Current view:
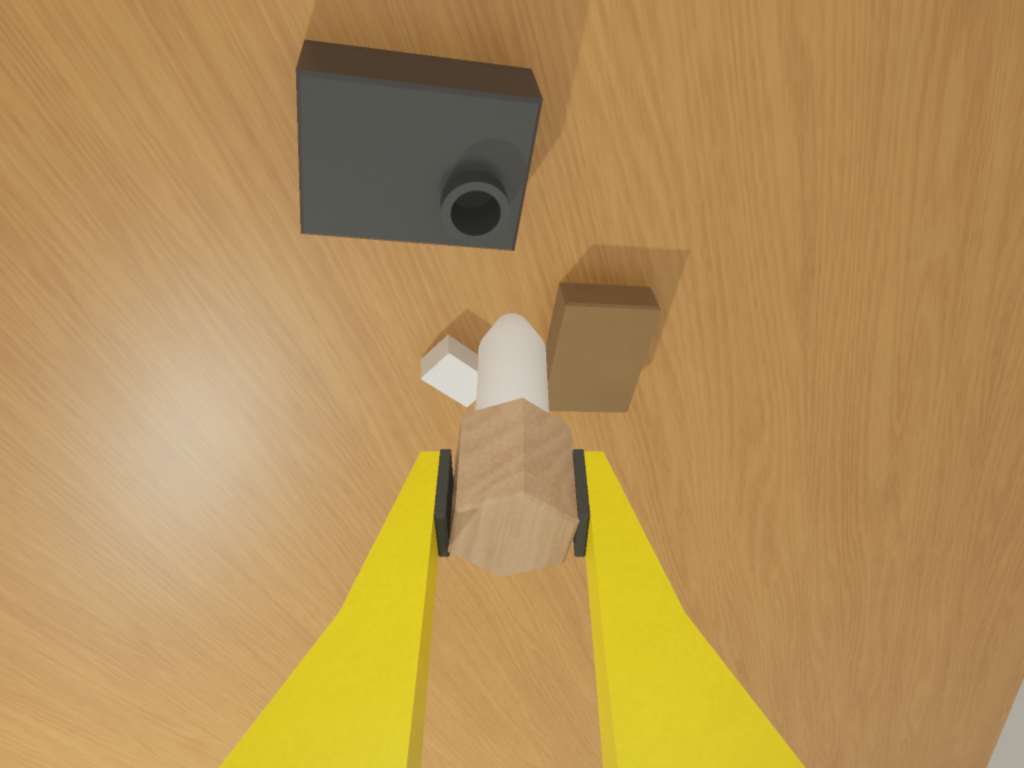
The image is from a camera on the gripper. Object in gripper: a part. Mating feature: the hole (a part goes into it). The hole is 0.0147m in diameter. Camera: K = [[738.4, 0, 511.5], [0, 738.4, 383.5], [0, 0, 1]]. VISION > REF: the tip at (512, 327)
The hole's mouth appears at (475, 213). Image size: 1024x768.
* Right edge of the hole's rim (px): (500, 209)
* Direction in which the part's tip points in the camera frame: [0.00, -0.67, 0.75]
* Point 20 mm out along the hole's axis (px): (481, 250)

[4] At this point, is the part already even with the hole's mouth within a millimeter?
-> No
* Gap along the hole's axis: 68 mm
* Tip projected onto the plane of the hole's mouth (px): (484, 179)
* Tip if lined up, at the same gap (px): (499, 365)
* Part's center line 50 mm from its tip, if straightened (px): (546, 514)

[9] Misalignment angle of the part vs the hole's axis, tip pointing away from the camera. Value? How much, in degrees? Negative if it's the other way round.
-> +1

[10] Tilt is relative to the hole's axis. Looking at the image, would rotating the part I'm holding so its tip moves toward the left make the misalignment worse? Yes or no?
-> No

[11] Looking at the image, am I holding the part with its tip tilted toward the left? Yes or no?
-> No

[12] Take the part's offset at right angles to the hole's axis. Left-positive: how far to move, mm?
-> 4 mm

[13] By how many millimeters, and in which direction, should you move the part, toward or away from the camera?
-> 10 mm away from the camera

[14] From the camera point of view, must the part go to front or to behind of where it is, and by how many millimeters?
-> To behind, 10 mm
